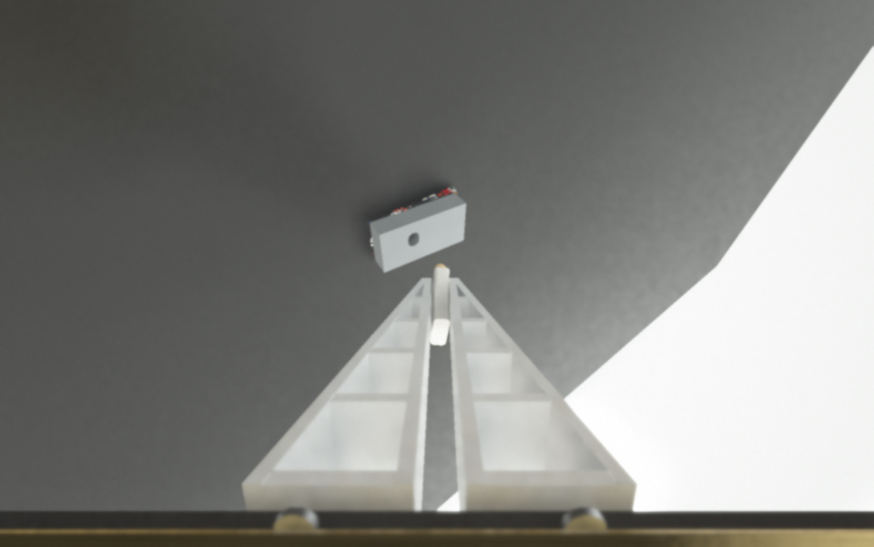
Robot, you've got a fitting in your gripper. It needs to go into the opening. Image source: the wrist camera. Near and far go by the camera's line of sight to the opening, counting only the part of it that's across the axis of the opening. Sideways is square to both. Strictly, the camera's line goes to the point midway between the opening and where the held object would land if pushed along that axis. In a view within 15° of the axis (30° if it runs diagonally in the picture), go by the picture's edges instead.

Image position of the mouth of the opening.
(413, 239)
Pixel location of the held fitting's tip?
(439, 269)
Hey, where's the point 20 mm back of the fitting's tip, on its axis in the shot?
(439, 306)
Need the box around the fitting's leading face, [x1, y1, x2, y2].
[434, 263, 445, 275]
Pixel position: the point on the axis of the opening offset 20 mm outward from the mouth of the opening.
(437, 267)
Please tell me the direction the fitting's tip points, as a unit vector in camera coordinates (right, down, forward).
[0.00, -0.69, 0.72]
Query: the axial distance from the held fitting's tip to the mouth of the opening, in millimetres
21
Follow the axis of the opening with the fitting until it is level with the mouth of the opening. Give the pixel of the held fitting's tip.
(415, 240)
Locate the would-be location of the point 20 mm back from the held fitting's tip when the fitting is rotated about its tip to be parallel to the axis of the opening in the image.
(467, 301)
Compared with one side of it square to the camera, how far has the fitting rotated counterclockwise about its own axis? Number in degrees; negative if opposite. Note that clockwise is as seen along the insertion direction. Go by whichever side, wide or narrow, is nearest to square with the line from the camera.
-7
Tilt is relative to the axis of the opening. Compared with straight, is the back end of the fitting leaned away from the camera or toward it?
Toward the camera
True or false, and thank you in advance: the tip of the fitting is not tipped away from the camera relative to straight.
False
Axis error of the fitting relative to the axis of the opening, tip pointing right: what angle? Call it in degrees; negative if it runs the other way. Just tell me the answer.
+27
